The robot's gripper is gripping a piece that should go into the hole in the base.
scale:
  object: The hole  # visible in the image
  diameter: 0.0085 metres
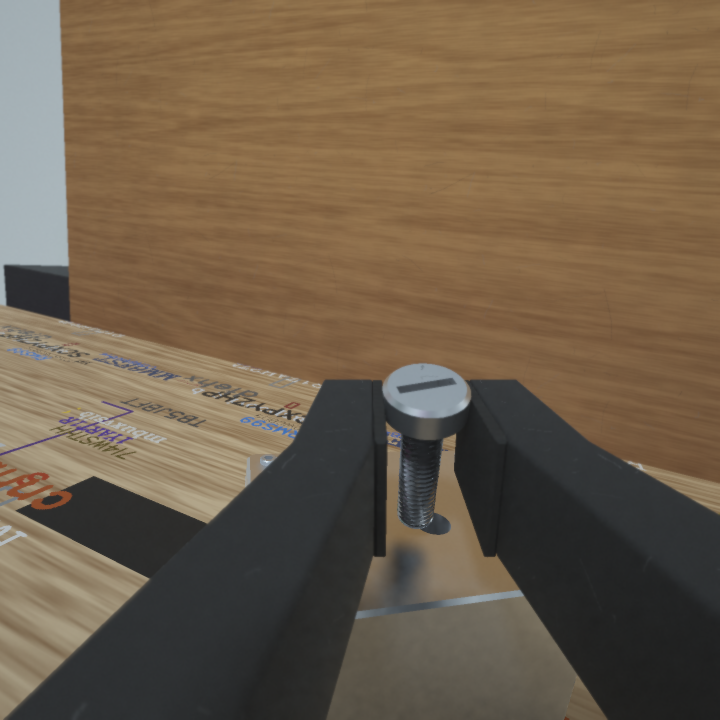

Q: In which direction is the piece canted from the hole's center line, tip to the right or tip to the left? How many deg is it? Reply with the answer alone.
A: 2° right

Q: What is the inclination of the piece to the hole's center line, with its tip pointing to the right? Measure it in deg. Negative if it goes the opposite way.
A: 2

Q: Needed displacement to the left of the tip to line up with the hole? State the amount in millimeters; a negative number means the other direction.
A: -4.0

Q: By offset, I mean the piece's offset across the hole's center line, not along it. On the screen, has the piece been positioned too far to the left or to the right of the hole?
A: It has been positioned too far to the left.

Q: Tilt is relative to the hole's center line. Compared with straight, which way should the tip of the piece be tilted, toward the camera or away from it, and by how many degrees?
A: Toward the camera, 20°

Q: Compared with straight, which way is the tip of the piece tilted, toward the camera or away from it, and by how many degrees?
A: Away from the camera, 20°

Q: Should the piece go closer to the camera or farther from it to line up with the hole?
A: Farther

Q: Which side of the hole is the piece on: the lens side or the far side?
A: the lens side
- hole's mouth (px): [432, 522]
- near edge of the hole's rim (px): [430, 533]
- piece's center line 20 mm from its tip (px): [421, 445]
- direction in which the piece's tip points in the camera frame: [0.00, 0.84, 0.54]
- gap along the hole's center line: 4.4 mm
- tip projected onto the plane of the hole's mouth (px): [412, 531]
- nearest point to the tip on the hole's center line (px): [435, 505]
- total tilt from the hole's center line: 21°
